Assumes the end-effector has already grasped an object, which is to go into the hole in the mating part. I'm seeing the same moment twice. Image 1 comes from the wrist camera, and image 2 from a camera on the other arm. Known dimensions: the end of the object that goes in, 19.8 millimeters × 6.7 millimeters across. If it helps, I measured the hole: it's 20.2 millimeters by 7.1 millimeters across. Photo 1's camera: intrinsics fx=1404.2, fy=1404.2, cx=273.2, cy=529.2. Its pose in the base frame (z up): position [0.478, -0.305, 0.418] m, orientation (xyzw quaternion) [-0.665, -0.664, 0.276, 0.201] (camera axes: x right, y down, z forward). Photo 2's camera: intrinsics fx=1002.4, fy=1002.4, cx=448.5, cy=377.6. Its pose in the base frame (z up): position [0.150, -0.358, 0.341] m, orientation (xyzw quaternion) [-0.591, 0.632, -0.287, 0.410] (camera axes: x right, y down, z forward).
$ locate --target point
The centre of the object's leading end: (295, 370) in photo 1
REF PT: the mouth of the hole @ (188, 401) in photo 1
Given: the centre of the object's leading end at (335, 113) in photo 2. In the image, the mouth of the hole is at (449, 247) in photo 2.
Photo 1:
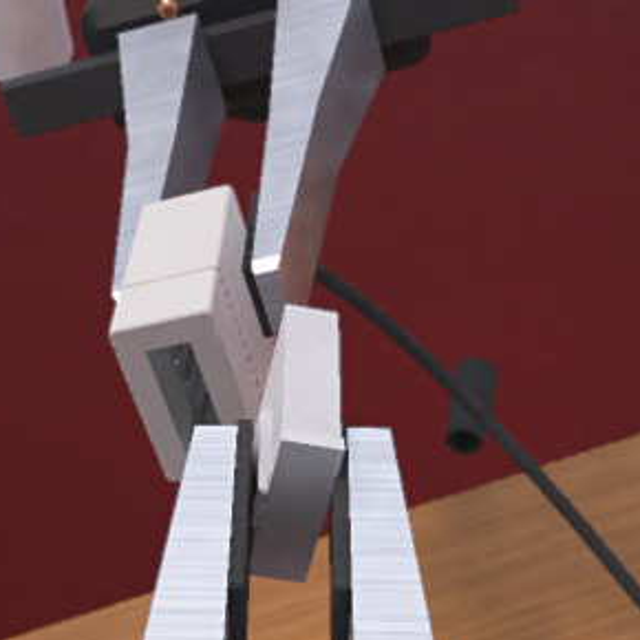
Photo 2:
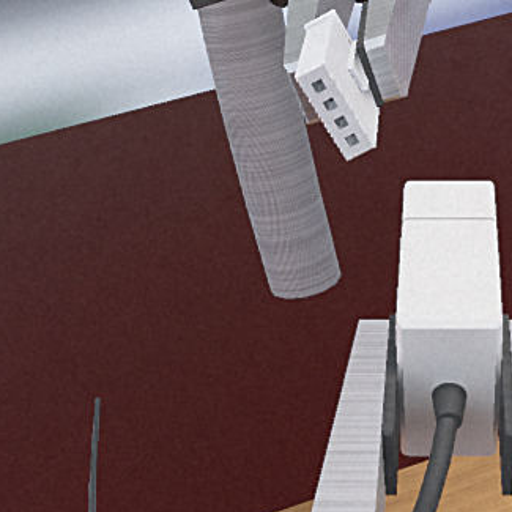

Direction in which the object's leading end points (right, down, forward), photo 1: [0.02, -0.68, 0.74]
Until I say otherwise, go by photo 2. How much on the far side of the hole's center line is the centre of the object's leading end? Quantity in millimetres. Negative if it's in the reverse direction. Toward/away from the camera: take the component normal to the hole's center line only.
-13
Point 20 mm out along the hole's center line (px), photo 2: (449, 192)
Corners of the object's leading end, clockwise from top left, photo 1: (285, 302), (337, 311), (305, 432), (256, 424)
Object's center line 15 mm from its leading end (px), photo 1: (294, 442)
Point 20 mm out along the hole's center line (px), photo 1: (174, 480)
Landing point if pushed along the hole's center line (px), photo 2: (324, 174)
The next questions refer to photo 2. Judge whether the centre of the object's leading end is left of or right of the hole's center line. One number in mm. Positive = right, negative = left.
-24
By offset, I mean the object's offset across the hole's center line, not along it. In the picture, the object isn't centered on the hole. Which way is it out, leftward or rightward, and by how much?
Leftward, 24 mm
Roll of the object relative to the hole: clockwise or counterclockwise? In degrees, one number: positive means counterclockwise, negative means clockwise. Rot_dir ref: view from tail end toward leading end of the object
-27
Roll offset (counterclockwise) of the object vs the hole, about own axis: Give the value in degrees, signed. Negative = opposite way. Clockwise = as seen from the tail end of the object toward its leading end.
-27
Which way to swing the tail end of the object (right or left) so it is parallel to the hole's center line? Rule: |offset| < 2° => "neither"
neither
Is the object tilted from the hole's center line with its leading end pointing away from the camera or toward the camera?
Toward
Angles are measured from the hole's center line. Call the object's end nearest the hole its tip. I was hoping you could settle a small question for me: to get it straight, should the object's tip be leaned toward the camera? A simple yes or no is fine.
No
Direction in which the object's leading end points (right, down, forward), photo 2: [0.02, 0.62, -0.78]
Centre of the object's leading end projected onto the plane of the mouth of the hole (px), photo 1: (302, 281)
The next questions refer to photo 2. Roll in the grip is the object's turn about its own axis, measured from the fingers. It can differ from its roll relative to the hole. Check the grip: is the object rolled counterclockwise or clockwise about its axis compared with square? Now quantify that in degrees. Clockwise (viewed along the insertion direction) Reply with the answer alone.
11° clockwise
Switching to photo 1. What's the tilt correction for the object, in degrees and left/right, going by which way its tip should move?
2° right
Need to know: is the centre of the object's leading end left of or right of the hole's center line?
Right
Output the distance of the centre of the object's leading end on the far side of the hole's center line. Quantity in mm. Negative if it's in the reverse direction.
-23
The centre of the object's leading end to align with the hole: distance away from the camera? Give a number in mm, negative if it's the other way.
+23
